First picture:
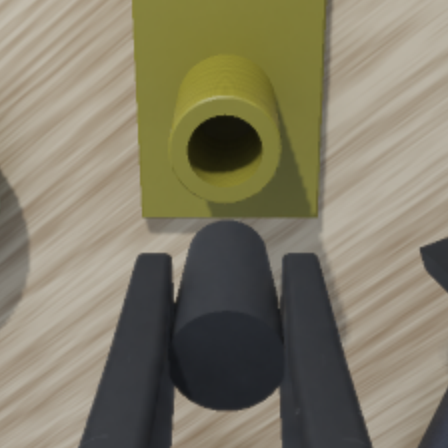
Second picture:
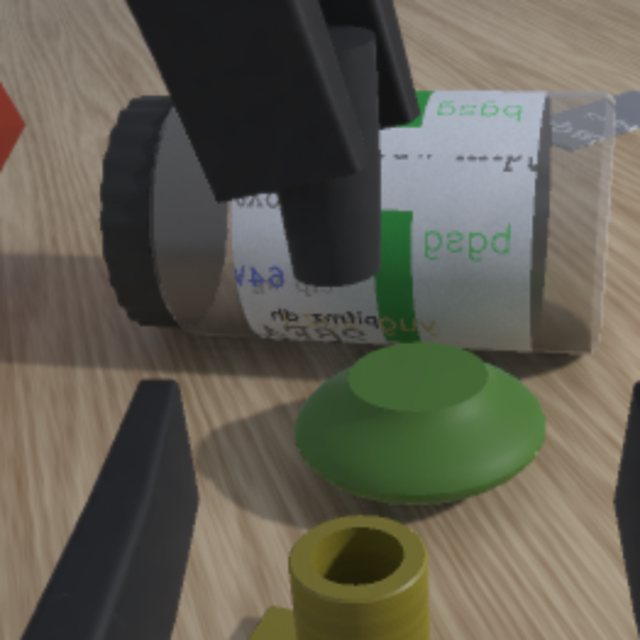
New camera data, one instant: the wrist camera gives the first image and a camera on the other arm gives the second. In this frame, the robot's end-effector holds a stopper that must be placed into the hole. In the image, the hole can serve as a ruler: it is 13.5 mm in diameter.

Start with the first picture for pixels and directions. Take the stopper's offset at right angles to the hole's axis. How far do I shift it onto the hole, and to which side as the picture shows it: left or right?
1 mm to the left

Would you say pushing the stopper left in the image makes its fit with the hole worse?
No

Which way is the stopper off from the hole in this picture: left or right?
right

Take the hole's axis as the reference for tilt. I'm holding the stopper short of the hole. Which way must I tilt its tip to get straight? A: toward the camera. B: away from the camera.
B

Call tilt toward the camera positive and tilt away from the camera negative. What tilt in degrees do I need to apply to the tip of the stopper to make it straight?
-2°
